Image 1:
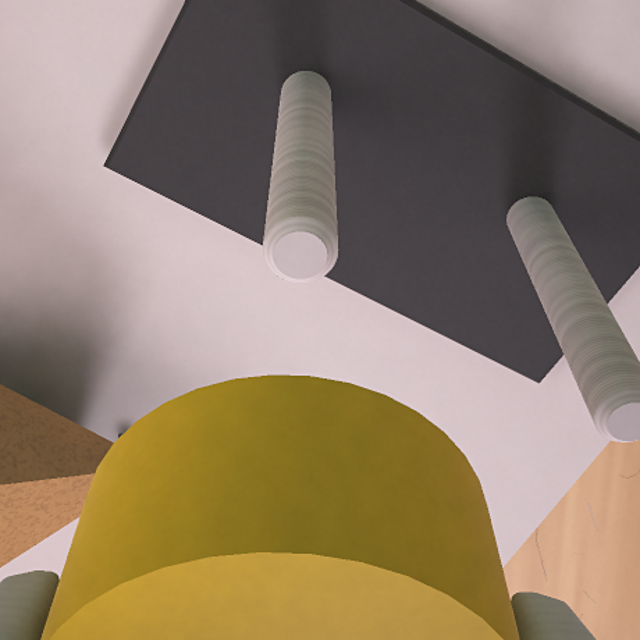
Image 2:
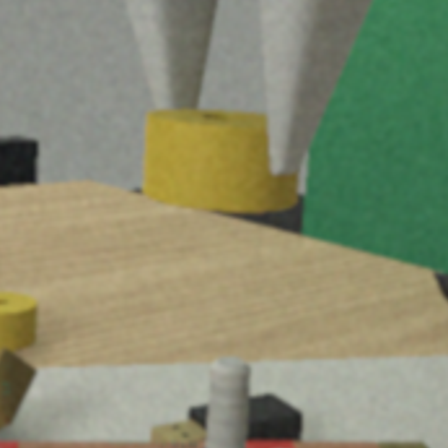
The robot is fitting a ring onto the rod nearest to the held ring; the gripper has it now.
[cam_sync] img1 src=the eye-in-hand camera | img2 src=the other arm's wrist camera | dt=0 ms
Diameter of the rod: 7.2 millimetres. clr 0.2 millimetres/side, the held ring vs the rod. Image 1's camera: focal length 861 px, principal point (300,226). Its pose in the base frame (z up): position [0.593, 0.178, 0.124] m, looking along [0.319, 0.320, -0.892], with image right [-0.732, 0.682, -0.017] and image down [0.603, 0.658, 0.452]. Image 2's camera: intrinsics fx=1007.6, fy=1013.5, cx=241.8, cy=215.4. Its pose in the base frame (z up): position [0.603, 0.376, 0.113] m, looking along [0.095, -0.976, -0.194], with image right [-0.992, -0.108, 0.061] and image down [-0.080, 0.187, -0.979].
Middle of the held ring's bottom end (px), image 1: (286,535)
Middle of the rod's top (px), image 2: (231,361)
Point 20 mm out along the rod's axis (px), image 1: (295,387)
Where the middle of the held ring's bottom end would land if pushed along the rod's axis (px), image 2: (210,365)
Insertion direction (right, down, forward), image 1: [0.02, -0.45, 0.89]
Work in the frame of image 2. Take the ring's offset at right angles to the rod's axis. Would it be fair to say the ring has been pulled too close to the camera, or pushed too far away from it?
pulled
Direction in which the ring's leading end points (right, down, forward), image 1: [0.01, -0.45, 0.89]
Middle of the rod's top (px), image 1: (300,255)
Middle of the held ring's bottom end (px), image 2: (220,196)
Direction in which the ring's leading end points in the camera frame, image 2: [-0.06, 0.98, 0.20]
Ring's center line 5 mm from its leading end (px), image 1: (284,599)
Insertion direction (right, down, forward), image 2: [-0.06, 0.98, 0.19]
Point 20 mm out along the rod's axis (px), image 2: (237,251)
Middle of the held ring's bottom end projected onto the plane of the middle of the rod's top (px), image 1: (296,295)
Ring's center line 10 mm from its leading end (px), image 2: (223,138)
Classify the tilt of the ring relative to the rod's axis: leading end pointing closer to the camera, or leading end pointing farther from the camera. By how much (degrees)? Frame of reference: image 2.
0°
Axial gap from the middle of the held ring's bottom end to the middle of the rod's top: 29.9 mm
